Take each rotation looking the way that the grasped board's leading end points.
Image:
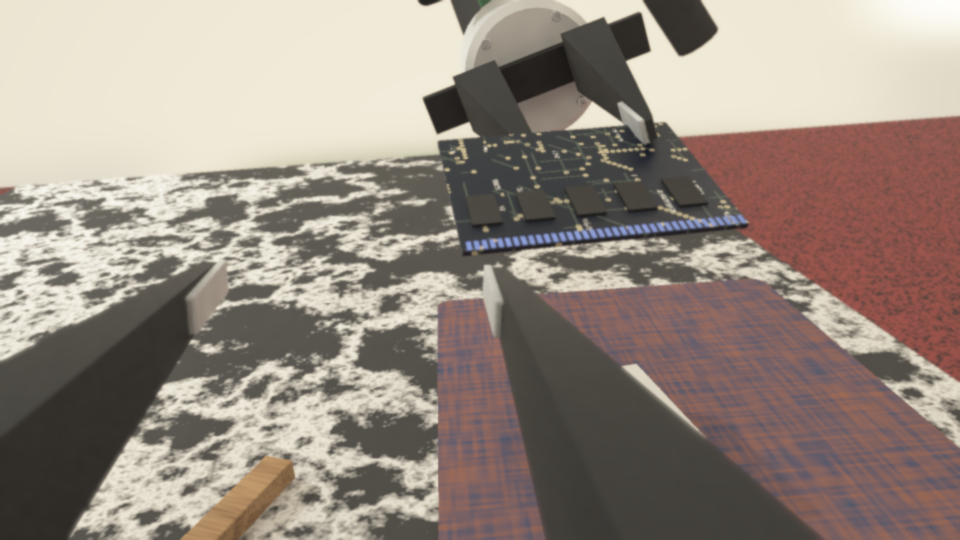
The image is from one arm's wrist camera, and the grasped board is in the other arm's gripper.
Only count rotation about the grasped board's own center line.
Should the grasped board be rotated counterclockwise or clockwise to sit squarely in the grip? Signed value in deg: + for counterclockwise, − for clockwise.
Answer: -18.2

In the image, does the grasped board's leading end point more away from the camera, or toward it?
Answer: toward
